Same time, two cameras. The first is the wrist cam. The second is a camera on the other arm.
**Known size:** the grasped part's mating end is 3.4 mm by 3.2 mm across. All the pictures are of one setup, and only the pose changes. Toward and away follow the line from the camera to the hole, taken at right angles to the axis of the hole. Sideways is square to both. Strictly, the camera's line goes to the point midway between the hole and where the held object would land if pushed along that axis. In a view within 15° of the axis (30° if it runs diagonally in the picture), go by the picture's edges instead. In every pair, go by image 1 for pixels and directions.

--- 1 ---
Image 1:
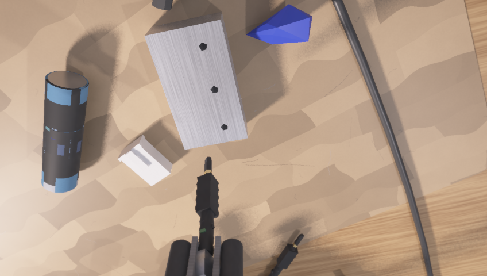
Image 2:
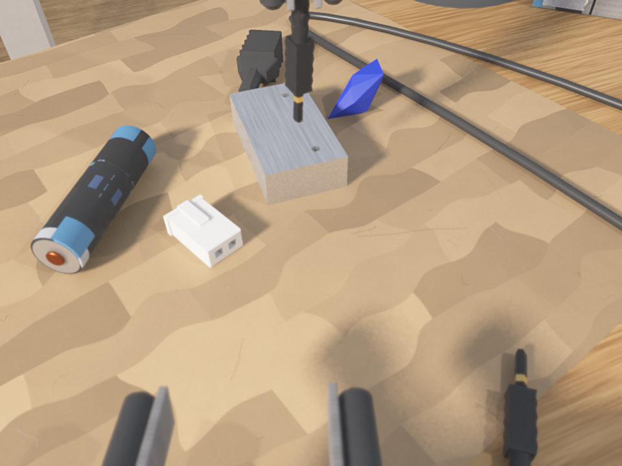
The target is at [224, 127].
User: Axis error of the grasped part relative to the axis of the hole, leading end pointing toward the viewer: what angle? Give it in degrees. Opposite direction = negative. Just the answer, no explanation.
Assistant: 5.7
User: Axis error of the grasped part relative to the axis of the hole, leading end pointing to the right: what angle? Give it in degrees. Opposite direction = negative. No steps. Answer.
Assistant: -2.7
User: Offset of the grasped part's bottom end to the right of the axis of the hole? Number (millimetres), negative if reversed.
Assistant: -6.4
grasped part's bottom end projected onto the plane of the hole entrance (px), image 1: [210, 137]
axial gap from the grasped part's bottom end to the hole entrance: 18.0 mm

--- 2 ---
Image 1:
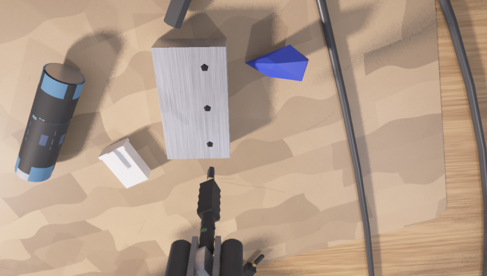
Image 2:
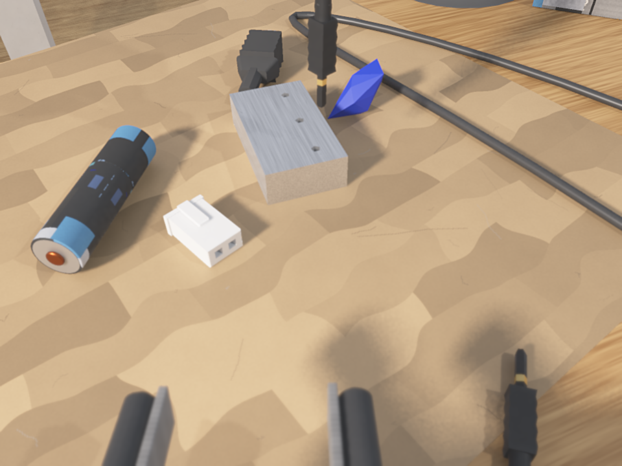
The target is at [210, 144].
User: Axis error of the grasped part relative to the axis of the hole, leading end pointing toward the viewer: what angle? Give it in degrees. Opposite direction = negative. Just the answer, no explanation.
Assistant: -0.3
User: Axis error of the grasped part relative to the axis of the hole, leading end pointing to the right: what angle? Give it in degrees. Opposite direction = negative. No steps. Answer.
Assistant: -1.2
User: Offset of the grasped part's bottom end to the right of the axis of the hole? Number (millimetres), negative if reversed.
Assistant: 2.0
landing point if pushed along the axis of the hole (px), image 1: [213, 146]
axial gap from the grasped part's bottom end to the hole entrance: 19.9 mm

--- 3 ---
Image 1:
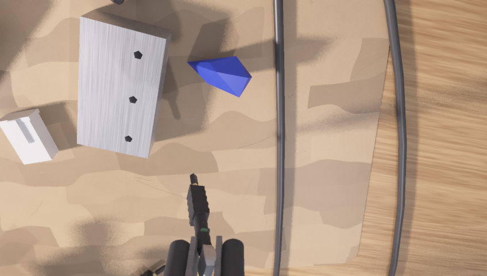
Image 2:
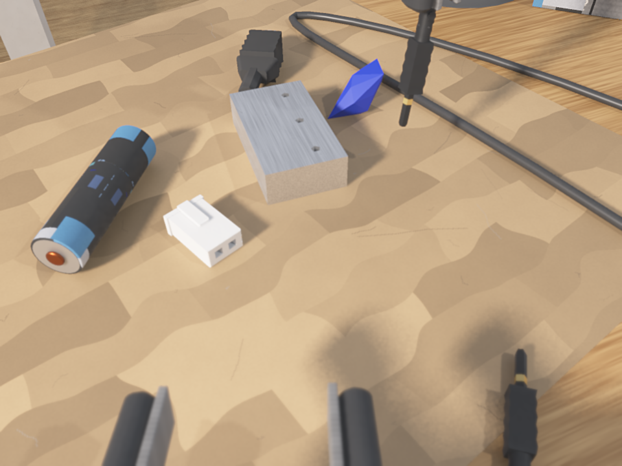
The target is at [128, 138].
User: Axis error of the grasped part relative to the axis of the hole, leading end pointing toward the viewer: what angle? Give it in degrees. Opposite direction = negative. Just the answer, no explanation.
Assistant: -8.3
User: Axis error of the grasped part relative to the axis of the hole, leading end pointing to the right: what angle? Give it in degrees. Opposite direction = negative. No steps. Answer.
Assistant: -8.9
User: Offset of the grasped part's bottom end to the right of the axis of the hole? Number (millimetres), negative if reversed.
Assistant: 33.6
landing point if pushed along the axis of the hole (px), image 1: [194, 166]
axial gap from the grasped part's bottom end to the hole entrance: 7.8 mm

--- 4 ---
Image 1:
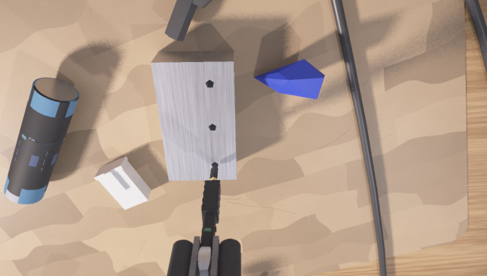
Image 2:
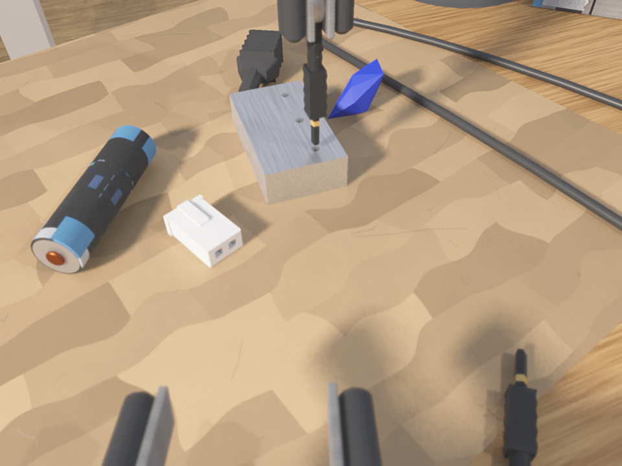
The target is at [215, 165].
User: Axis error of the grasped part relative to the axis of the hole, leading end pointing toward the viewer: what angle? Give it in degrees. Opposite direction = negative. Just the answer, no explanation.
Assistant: 0.0
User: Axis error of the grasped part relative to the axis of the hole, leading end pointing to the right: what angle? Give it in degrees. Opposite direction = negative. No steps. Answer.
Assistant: 0.0
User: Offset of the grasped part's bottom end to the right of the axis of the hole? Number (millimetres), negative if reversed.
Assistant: 0.0
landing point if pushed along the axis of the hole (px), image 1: [215, 165]
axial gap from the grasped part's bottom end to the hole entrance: 2.3 mm

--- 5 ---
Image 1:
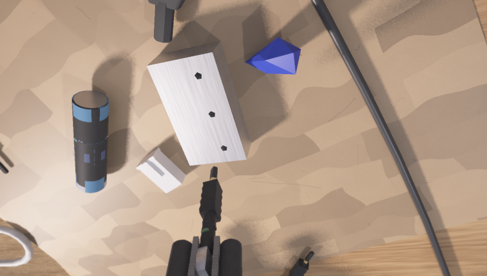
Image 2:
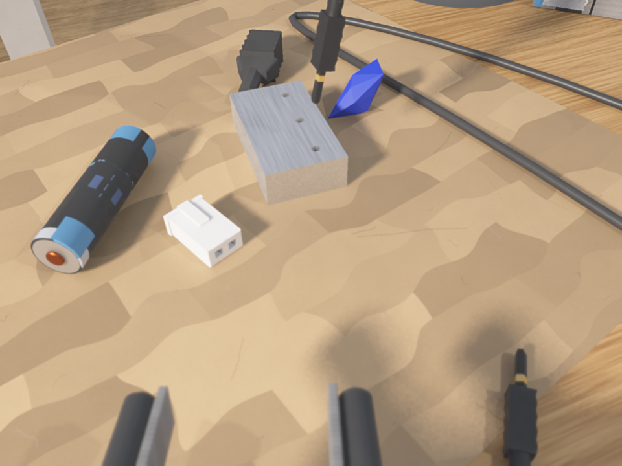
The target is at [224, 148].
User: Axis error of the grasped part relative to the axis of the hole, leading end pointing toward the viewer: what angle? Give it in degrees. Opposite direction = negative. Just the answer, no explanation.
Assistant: -7.5
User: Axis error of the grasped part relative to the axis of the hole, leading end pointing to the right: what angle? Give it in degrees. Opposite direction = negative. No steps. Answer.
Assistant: -9.4
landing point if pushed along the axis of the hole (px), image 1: [224, 144]
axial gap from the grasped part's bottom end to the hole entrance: 19.5 mm

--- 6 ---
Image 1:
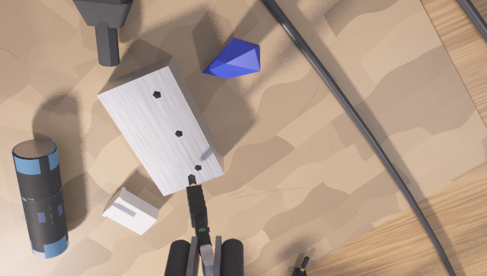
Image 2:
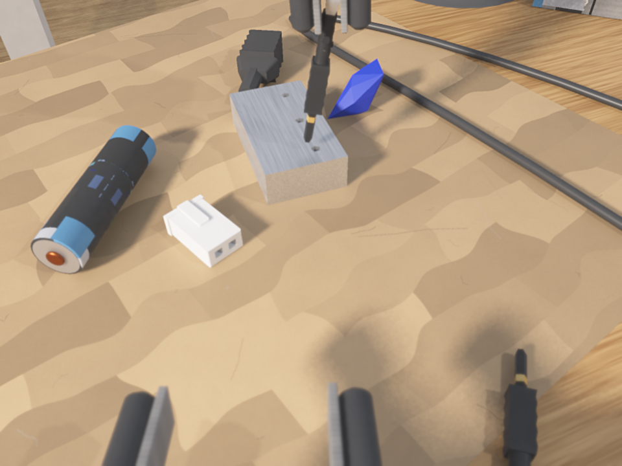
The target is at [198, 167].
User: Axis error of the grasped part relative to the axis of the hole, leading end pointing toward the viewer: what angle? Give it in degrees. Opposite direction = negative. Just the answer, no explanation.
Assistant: -5.2
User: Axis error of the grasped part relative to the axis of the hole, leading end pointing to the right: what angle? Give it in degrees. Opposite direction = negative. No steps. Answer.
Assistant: -8.9
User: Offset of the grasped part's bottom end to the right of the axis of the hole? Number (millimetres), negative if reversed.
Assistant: -2.9
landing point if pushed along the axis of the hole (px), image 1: [191, 170]
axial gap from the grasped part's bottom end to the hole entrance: 4.6 mm
